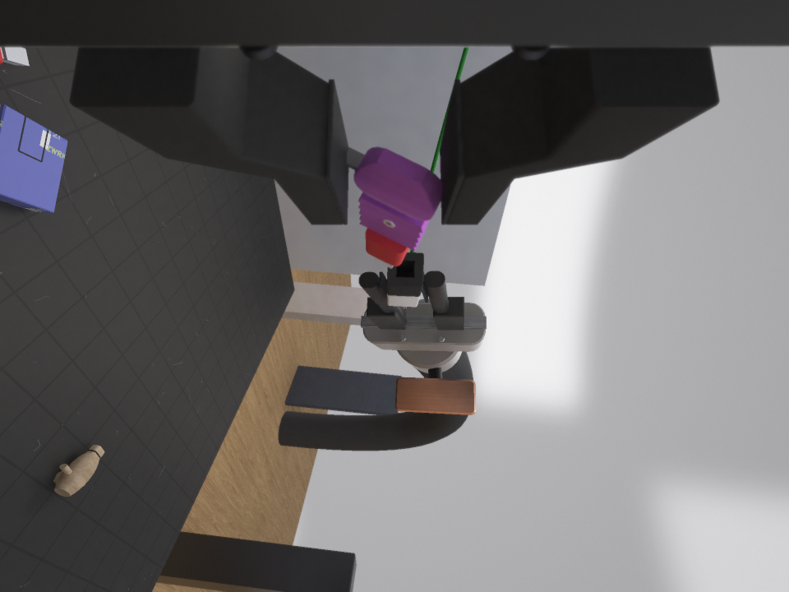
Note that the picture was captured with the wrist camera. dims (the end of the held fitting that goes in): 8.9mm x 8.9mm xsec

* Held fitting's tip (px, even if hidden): [387, 256]

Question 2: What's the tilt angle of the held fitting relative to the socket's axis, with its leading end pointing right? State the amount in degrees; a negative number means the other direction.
-3.7

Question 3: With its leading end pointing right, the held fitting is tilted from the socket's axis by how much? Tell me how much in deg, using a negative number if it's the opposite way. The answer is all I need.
-3.7

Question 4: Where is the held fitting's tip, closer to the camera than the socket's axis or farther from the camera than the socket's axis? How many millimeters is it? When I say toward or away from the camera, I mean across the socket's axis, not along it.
Closer, 1.7 mm

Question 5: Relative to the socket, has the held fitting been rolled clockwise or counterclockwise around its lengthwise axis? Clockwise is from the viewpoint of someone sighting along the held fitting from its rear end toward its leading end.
Clockwise

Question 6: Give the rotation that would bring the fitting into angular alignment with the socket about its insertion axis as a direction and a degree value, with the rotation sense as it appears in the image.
anticlockwise 23.5 deg
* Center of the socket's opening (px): [405, 268]
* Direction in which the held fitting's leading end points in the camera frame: [-0.07, 0.19, 0.98]
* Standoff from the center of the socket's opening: 20.0 mm
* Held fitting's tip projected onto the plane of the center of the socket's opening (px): [387, 271]
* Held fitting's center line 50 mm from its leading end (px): [395, 210]
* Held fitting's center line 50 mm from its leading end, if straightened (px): [385, 199]

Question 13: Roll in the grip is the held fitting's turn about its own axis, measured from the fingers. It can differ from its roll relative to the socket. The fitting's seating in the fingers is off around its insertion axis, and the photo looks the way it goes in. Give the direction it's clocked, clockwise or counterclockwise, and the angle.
clockwise, 26.2°

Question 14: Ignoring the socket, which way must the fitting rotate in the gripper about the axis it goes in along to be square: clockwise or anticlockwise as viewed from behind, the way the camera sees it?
anticlockwise
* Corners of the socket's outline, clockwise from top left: [397, 259], [414, 260], [414, 277], [396, 276]

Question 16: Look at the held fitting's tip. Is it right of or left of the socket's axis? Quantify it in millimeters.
Left, 9.2 mm

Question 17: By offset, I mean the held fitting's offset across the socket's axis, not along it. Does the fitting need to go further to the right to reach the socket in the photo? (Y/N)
Y

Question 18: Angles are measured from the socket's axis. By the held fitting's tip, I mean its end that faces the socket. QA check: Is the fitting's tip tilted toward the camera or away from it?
The tip is tilted 4.3° away from the camera.

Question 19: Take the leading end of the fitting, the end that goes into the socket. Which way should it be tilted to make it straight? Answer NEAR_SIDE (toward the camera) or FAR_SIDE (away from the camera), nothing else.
NEAR_SIDE
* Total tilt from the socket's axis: 5.7 degrees
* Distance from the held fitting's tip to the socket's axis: 9.4 mm
